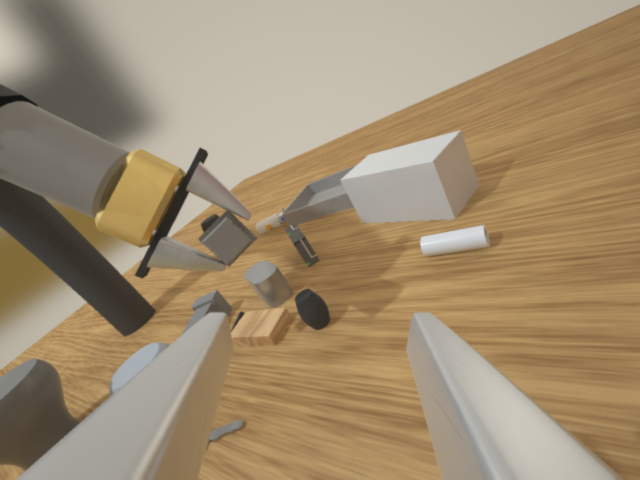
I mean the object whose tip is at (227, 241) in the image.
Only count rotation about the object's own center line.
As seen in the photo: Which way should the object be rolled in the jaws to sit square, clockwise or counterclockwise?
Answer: Counterclockwise
